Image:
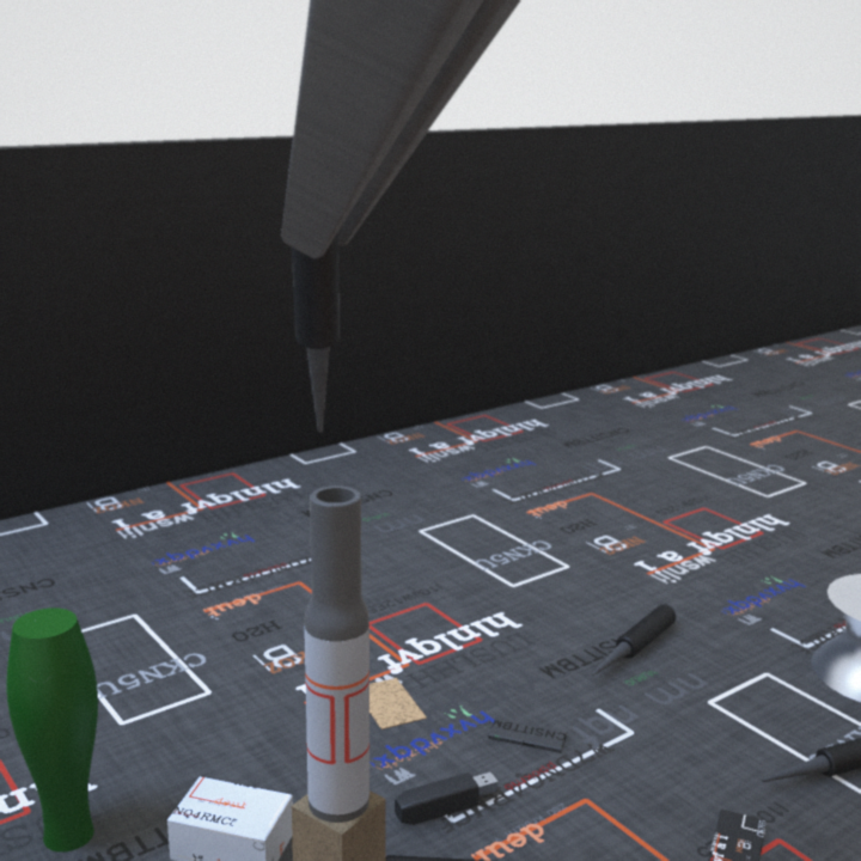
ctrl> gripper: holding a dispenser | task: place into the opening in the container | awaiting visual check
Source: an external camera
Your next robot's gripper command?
Tilt the dispenser's top 20 degrees further from the camera, pivoting on its tip. Move the dispenser 5.2 mm to the right and 7.4 mm further from the camera. Then slide it straight in.
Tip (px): [320, 430]
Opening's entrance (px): [335, 495]
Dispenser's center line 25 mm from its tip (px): [318, 373]
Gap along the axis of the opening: 28.1 mm
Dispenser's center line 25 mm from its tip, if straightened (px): [319, 362]
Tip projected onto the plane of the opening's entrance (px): [321, 503]
